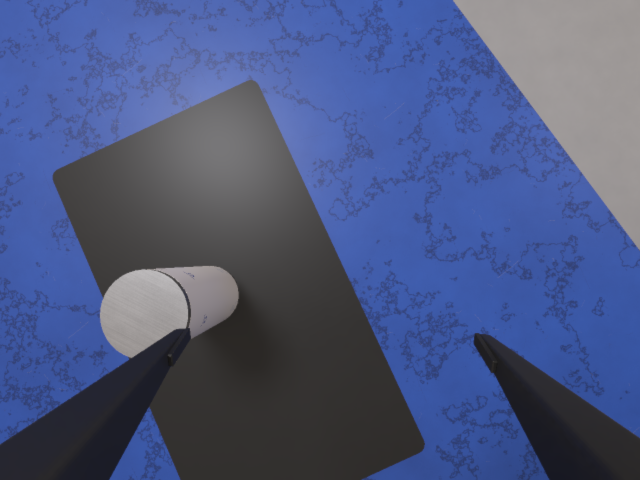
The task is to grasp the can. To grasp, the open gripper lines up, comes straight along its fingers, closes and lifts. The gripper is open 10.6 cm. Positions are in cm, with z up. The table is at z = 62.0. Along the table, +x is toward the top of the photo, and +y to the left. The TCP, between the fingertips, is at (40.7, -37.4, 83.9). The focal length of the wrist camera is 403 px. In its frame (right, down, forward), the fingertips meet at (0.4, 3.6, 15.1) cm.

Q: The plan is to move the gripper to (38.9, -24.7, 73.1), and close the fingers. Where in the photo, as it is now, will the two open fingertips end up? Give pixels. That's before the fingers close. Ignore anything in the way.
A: (56, 329) and (217, 332)

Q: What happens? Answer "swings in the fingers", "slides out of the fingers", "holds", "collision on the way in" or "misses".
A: slides out of the fingers
